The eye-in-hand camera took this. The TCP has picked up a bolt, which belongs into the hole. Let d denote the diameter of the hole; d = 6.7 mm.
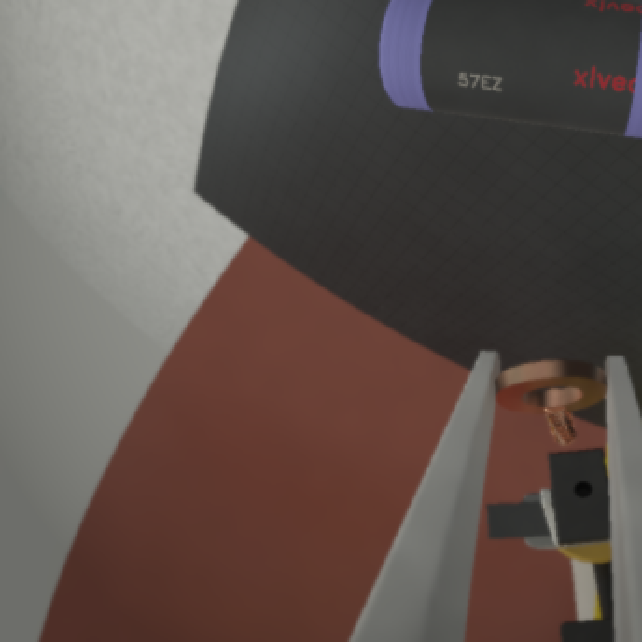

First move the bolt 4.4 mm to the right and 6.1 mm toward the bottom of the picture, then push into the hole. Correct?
No. Swing the bolt's rear end 2° to the right, pivoting on its tip. Then make that move, and push it straight in.
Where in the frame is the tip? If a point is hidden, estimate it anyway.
(565, 435)
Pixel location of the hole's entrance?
(583, 489)
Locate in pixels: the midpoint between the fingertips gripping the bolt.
(552, 363)
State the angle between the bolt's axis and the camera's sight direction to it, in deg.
15
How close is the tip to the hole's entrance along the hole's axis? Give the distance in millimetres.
Hard to tell from nearly end-on: about 47 to 67 mm. A side view would settle it.
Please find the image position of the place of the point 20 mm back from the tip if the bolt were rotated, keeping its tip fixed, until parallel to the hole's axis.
(561, 413)
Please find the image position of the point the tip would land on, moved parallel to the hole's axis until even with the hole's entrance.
(571, 474)
